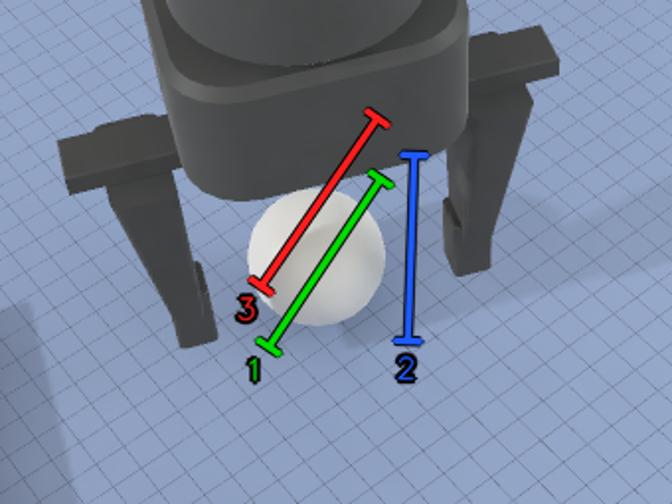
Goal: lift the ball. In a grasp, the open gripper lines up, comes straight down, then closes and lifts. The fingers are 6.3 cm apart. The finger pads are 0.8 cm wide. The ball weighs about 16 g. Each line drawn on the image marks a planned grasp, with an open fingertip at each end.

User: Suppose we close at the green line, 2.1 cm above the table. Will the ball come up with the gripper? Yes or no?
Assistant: Yes
